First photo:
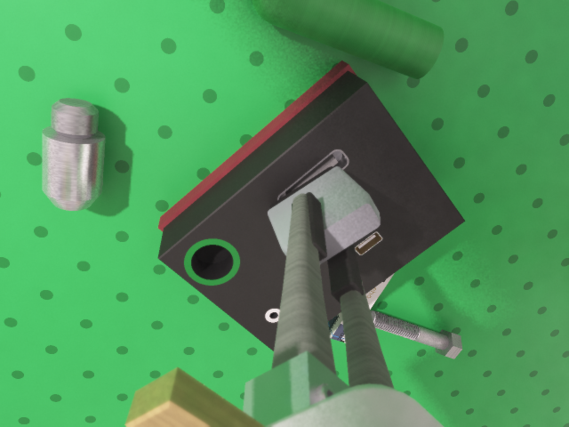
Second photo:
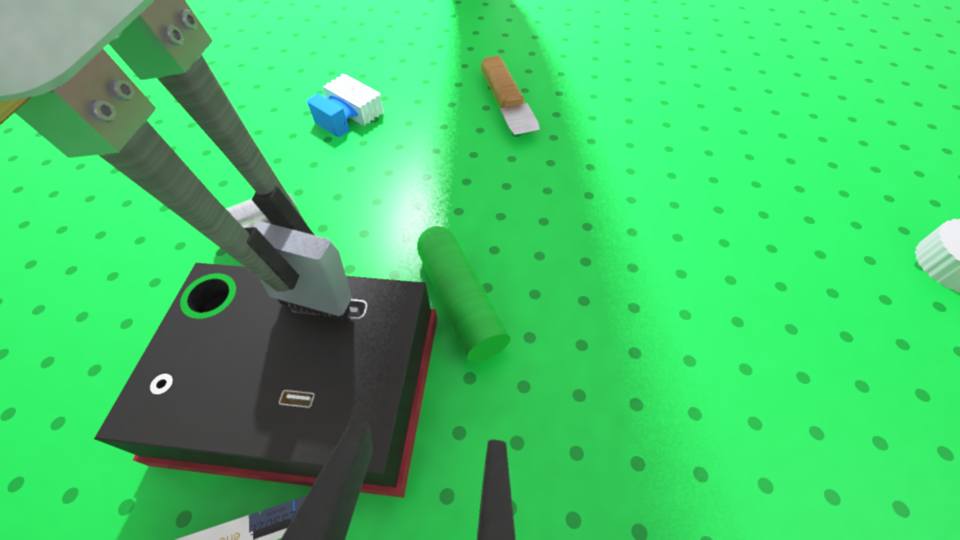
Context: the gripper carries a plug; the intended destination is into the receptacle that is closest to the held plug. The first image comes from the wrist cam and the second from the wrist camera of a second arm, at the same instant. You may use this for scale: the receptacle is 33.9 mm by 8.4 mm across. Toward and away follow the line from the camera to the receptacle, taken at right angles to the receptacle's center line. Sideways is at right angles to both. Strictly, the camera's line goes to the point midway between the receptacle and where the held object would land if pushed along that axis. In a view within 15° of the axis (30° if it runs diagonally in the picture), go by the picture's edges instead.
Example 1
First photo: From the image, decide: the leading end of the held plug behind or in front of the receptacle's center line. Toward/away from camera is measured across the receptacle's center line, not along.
behind
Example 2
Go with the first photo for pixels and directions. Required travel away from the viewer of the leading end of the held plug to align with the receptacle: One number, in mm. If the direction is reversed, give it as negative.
-2.5
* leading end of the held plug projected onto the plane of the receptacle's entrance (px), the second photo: x=315, y=307
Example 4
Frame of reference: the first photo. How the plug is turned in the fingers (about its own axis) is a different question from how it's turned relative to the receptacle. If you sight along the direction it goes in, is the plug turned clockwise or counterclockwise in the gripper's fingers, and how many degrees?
Clockwise, 9 degrees
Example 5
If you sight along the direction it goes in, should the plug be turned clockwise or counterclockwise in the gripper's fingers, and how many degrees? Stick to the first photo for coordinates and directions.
Counterclockwise, 9 degrees
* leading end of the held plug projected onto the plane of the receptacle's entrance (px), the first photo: x=303, y=191
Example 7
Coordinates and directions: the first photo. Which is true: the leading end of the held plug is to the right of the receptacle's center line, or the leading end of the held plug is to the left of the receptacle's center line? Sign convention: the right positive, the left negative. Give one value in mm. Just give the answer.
-5.5
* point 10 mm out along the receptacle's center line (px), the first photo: x=317, y=190
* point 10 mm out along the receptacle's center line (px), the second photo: x=322, y=295
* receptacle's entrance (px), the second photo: x=328, y=306
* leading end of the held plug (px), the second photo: x=314, y=305
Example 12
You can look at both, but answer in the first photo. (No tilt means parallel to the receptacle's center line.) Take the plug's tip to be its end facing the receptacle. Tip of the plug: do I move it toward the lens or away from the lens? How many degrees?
Toward the lens, 3°
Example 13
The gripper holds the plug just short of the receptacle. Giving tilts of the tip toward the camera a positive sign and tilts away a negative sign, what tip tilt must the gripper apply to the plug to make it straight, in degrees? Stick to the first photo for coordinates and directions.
+3°
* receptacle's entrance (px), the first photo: x=312, y=180
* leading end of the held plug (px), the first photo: x=304, y=192
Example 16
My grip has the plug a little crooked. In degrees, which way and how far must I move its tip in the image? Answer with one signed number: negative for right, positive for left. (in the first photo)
-4°
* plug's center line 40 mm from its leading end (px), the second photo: x=292, y=250
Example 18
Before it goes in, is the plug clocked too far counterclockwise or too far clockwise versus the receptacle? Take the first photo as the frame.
clockwise
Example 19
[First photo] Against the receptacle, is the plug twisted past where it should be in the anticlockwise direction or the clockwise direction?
clockwise
